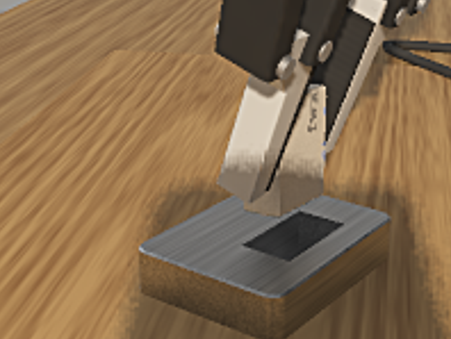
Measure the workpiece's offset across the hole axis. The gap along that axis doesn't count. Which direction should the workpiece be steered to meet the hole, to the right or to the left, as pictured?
It should be steered to the right.
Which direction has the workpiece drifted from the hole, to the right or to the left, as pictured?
It has drifted to the left.
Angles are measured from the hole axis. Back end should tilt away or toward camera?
toward
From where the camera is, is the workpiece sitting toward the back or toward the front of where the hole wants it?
back
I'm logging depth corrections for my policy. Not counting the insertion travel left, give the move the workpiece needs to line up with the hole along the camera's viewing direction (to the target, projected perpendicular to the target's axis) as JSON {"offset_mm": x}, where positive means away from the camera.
{"offset_mm": -3.8}
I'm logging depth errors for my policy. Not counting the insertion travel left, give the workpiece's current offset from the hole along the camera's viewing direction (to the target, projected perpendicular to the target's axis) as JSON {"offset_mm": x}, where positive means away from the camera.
{"offset_mm": 3.8}
